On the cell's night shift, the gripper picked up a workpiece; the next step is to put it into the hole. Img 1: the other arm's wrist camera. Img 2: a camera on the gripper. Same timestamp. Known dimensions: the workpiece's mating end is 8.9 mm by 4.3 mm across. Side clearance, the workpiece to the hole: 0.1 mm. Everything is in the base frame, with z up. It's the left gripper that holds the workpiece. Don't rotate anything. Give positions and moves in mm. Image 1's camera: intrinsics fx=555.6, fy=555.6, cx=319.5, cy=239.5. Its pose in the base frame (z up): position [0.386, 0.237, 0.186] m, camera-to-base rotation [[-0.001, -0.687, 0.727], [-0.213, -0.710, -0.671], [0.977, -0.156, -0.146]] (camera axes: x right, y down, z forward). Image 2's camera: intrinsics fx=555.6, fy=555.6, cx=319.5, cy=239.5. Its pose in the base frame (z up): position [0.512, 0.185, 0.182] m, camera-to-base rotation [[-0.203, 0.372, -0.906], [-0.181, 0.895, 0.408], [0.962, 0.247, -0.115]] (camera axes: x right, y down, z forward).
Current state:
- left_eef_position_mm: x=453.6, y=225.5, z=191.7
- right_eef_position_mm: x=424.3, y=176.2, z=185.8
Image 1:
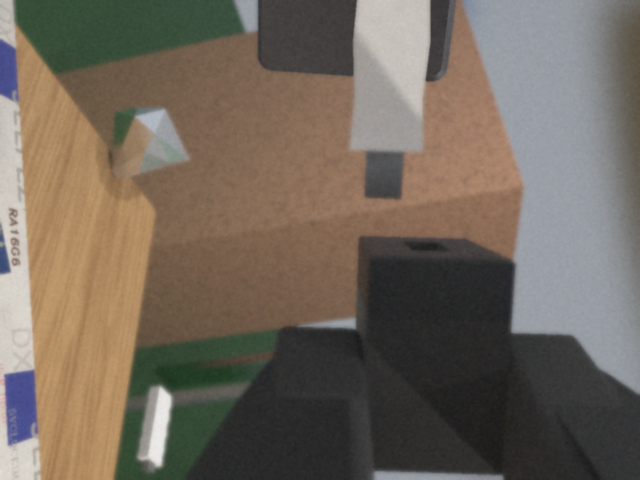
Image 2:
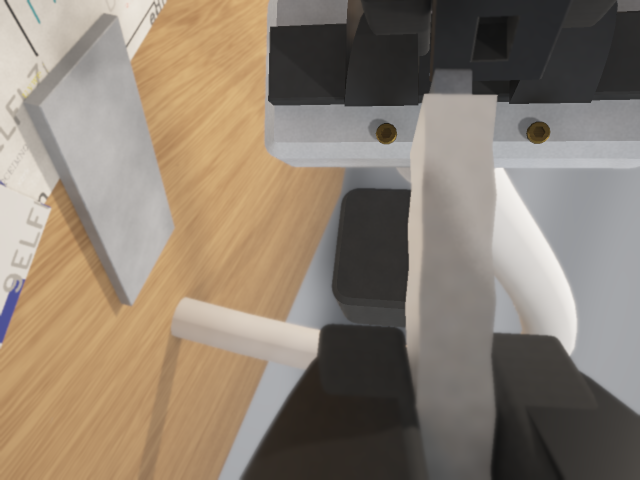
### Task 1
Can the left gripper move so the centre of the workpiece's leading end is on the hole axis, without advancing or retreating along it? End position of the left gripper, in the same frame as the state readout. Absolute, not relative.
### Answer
x=453.2, y=224.4, z=197.1
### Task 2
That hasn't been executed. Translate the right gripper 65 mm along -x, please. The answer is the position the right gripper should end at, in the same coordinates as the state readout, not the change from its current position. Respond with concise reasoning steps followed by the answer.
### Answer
Now at x=424.3, y=176.2, z=185.8
Move by x=-65.0, y=0.0, z=0.0
x: 424.3 - 65.0 = 359.3
y: 176.2 + 0.0 = 176.2
z: 185.8 + 0.0 = 185.8
Answer: x=359.3, y=176.2, z=185.8
